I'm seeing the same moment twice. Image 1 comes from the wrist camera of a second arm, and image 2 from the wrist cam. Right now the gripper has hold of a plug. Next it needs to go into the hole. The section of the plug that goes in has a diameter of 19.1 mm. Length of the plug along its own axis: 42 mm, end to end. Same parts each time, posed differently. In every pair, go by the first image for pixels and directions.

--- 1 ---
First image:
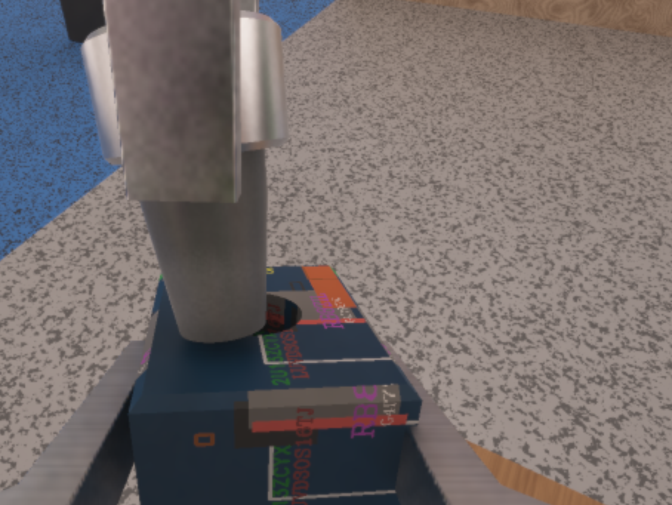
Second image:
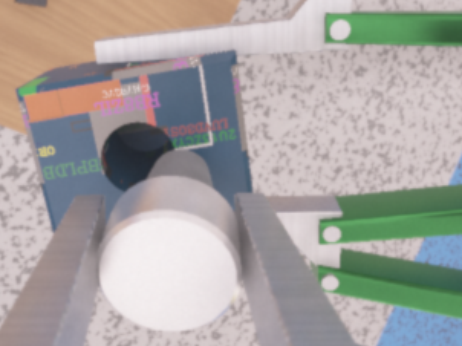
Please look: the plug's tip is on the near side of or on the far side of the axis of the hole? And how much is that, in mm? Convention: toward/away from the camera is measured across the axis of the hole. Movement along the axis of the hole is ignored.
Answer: 10.3 mm to the near side
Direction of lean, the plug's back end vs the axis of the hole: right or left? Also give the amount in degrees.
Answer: 7° left
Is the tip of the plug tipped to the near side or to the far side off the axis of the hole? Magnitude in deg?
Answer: 6° to the near side
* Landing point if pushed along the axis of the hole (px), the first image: (223, 338)
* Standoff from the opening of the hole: 2.3 mm

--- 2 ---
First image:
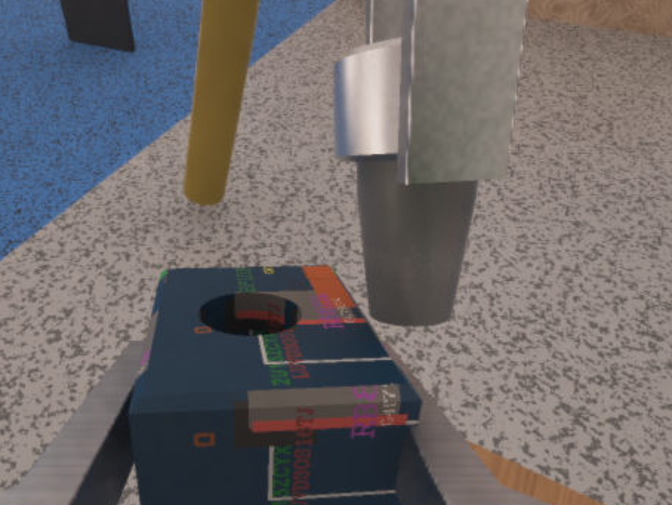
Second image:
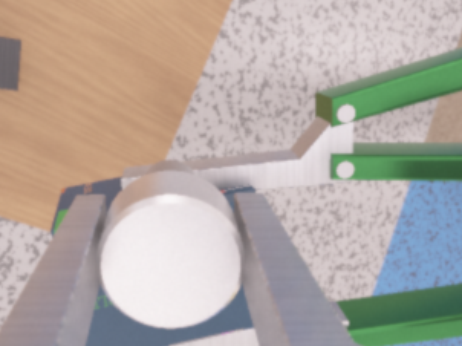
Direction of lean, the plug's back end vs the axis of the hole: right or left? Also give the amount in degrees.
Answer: 5° left
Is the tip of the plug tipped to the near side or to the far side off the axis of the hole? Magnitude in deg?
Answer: 7° to the near side
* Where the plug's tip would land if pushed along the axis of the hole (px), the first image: (408, 319)
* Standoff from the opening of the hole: 1.2 mm

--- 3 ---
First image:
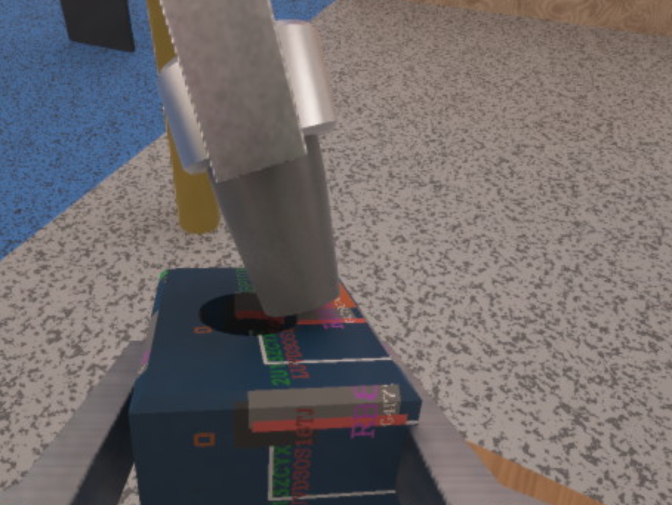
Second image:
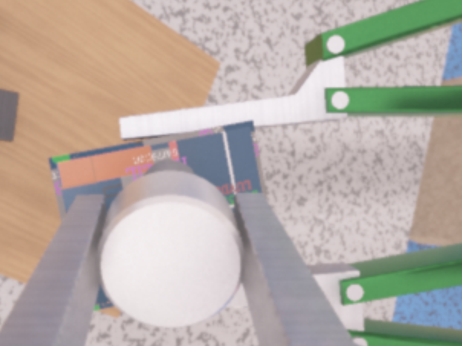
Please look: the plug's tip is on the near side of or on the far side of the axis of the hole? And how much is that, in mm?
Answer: 0.4 mm to the near side
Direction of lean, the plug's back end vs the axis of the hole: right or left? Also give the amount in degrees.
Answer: 17° left
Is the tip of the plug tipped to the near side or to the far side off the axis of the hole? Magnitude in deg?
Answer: 9° to the near side
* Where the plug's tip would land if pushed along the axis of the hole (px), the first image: (301, 314)
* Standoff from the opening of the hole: 2.5 mm

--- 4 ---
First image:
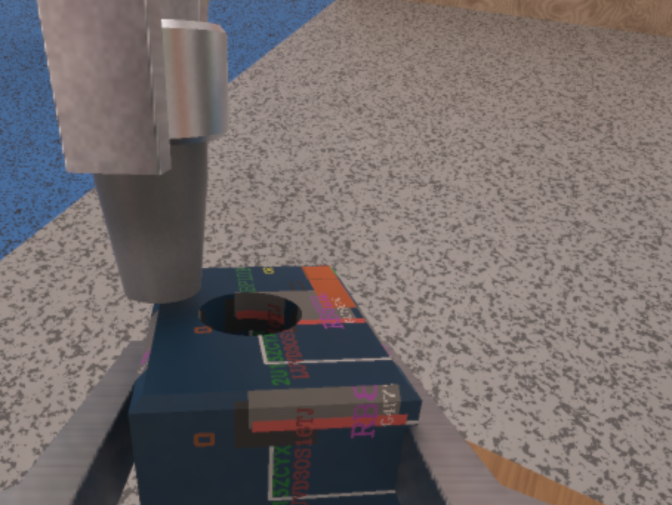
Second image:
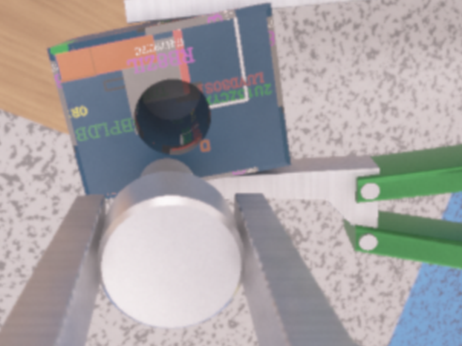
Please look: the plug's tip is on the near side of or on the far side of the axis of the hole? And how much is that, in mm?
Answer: 4.8 mm to the far side
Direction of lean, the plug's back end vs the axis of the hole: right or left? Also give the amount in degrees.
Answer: 1° left
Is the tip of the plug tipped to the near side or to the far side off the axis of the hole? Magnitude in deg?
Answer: 1° to the far side
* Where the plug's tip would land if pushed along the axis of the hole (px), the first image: (164, 304)
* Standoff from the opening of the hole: 3.5 mm
